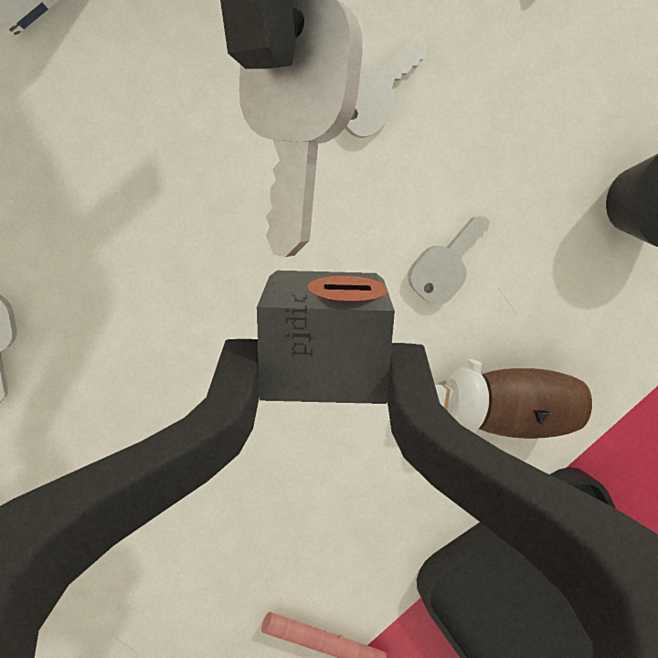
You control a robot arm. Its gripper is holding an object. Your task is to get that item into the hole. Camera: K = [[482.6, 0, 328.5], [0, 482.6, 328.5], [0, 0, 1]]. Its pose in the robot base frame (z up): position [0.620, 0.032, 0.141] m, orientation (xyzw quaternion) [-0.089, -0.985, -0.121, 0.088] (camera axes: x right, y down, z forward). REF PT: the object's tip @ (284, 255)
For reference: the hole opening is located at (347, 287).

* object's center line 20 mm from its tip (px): (293, 129)
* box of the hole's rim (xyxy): [323, 284, 371, 290]
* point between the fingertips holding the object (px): (289, 67)
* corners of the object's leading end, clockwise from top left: (273, 254), (283, 253), (294, 255), (284, 257)
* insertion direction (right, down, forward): [-0.03, 0.92, 0.39]
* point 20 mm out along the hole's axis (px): (352, 168)
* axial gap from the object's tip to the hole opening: 0.57 cm
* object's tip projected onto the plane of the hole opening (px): (284, 287)
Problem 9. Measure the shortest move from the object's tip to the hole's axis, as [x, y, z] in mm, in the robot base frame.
[-10.8, 1.9, 1.4]
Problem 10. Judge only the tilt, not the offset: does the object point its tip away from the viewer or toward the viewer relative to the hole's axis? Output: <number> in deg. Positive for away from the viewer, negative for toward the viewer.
-5
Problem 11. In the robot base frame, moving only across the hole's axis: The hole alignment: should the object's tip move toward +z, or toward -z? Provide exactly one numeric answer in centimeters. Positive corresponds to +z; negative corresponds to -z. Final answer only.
0.14
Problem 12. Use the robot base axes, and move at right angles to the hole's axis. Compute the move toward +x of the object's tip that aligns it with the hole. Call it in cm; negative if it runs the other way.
-1.08
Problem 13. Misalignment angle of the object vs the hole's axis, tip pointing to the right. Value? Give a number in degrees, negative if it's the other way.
-4
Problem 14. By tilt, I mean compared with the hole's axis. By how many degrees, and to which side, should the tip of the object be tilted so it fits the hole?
4° to the right
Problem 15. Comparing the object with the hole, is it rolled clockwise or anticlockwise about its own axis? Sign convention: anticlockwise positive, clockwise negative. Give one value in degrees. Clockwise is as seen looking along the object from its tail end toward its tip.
-32
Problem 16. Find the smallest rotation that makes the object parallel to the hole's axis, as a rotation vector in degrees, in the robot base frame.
[-4, 1, 5]
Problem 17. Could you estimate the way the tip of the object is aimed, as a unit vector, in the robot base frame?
[0.24, 0.97, -0.10]
